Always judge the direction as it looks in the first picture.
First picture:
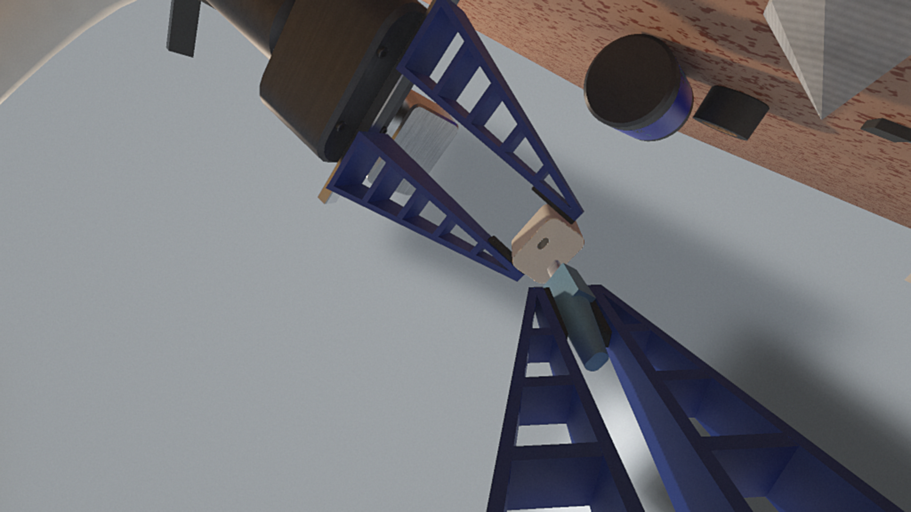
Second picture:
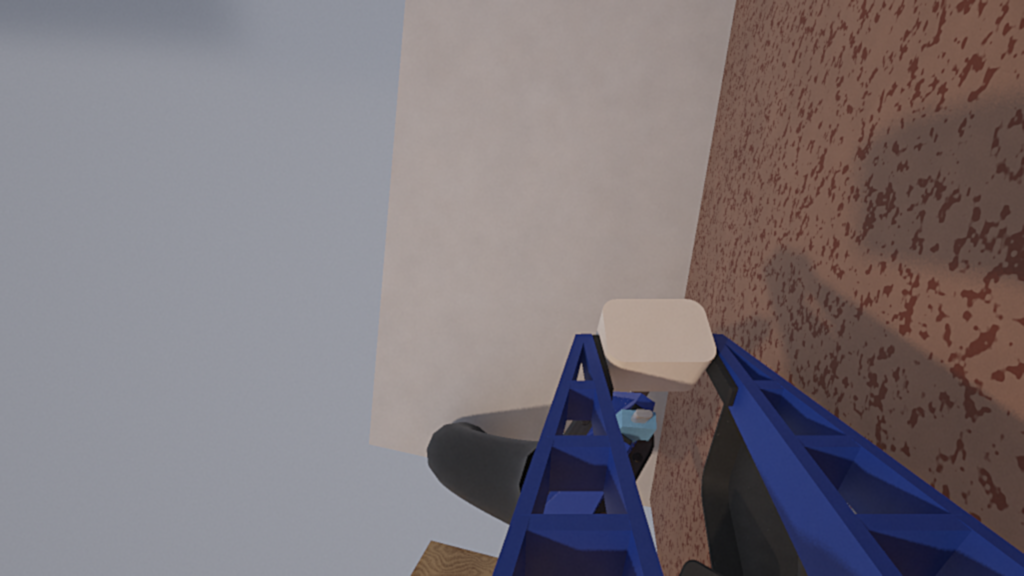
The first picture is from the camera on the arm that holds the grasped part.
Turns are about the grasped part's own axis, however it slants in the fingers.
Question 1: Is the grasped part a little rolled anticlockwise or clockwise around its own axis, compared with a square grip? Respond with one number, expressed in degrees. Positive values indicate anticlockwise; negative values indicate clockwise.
-31
